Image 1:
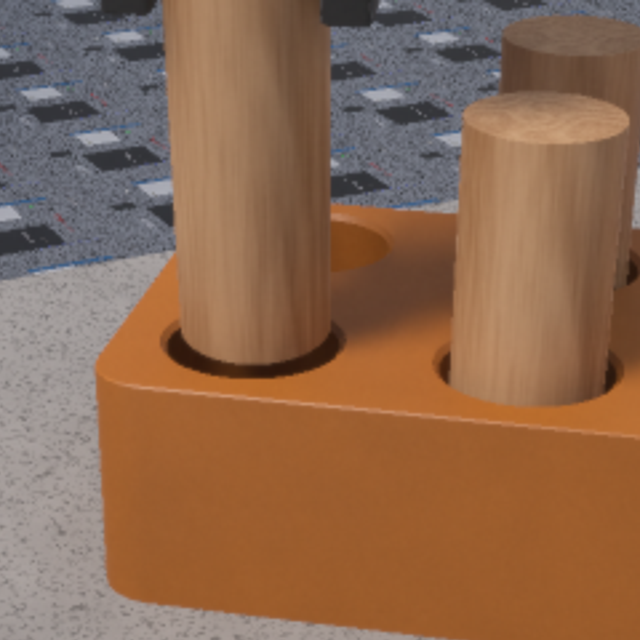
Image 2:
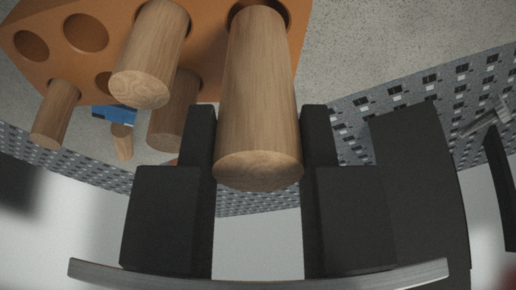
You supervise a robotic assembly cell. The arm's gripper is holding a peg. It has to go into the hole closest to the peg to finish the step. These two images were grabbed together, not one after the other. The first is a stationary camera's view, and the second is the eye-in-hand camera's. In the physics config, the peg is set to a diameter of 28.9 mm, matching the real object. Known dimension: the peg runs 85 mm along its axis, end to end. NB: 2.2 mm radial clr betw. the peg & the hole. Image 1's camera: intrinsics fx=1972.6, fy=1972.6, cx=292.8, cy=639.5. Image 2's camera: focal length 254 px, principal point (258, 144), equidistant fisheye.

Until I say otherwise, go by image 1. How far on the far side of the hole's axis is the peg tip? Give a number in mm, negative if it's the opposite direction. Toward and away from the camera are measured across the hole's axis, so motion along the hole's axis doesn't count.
3
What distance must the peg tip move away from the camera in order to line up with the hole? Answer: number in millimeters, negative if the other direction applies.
-3
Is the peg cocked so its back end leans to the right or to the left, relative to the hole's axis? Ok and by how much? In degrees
1° left
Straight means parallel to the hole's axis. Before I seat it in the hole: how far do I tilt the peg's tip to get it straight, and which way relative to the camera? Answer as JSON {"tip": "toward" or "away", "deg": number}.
{"tip": "toward", "deg": 8}
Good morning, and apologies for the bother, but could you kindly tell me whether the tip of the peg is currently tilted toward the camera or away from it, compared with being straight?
Away
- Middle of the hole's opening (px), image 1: (253, 339)
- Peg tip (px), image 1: (255, 324)
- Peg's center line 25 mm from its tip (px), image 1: (252, 206)
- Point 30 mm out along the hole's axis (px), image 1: (251, 188)
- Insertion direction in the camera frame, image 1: [0.00, 0.84, 0.54]
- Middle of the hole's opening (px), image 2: (258, 22)
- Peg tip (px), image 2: (258, 28)
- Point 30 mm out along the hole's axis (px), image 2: (258, 61)
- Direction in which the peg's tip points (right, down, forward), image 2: [0.00, -0.84, 0.55]
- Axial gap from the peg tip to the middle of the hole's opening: 2 mm
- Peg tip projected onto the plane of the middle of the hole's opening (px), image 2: (257, 26)
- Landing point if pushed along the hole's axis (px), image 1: (256, 334)
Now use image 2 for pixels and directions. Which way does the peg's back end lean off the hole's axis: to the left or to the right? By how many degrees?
0°
